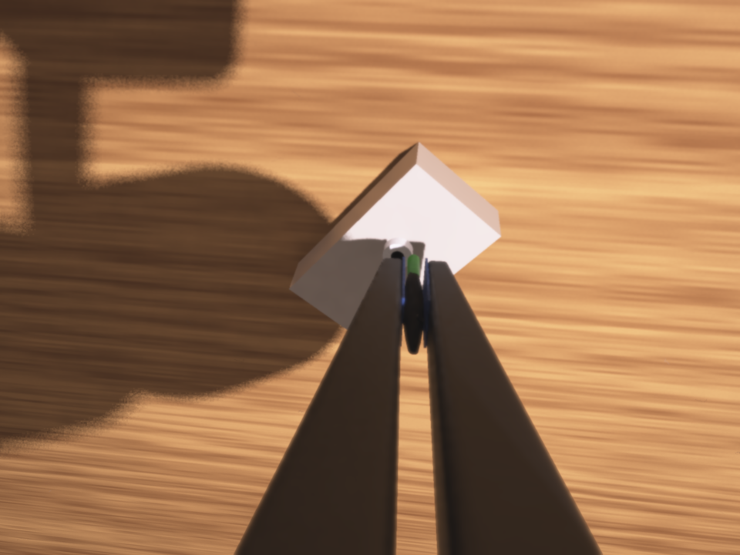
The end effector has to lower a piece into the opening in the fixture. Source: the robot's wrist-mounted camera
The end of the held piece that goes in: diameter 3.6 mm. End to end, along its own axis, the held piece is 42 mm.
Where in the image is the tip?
(413, 257)
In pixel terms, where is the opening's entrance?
(397, 256)
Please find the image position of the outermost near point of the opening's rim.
(398, 251)
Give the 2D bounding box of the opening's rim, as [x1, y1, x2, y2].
[390, 251, 404, 262]
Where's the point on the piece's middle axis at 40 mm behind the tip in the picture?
(413, 345)
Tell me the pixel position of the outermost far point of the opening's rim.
(396, 262)
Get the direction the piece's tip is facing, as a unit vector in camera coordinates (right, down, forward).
[0.06, -0.55, 0.83]
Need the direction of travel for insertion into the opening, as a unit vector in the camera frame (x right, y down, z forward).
[0.11, -0.58, 0.81]
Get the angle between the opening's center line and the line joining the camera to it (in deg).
35°
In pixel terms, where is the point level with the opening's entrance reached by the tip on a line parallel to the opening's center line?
(413, 253)
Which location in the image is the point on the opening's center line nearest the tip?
(396, 260)
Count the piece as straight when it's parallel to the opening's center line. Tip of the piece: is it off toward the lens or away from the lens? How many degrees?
Away from the lens, 2°
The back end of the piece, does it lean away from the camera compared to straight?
No
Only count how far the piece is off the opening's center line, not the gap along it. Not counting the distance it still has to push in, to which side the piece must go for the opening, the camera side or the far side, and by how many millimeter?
To the far side, 2 mm.
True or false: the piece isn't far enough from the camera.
True
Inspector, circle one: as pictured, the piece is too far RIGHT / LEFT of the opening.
Right
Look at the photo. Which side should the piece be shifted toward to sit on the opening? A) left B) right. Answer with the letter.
A
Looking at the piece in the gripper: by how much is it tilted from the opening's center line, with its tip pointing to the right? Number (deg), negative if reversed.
-3
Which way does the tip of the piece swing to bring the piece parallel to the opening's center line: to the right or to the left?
right
